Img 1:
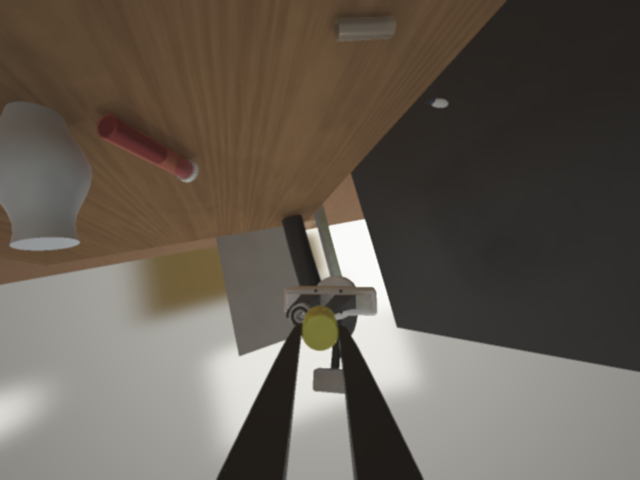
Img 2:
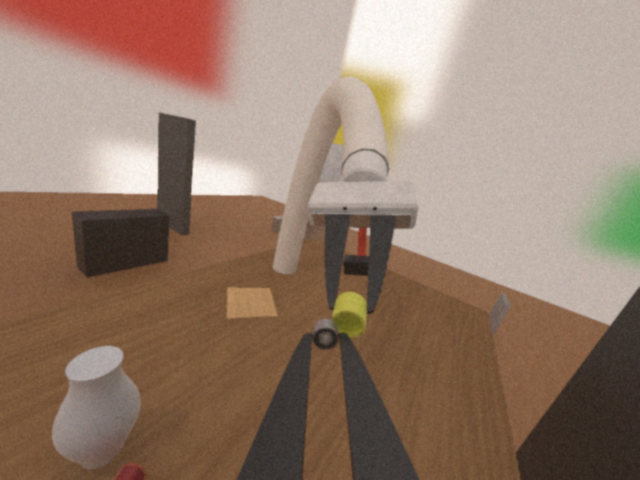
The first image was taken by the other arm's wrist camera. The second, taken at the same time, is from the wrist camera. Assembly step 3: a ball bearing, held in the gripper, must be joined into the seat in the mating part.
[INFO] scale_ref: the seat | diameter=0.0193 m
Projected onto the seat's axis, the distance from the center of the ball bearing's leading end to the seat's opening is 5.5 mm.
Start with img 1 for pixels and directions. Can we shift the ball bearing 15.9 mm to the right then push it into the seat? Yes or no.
No. Swing the ball bearing's back end 12° to the left and 5° toward the viewer, pivoting on its leading end. Then make that move, and push it straight in.
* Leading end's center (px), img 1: (300, 316)
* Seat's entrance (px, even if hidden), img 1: (320, 321)
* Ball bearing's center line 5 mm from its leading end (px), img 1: (302, 315)
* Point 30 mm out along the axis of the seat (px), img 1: (320, 311)
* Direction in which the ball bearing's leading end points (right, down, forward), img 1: [-0.20, -0.16, -0.97]
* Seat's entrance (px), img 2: (348, 324)
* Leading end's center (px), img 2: (325, 330)
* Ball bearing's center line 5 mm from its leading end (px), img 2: (325, 334)
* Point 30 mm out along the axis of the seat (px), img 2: (343, 359)
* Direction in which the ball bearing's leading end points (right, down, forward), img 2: [0.01, -0.25, 0.97]
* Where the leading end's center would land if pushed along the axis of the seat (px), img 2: (326, 325)
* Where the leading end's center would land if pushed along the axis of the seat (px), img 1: (299, 318)
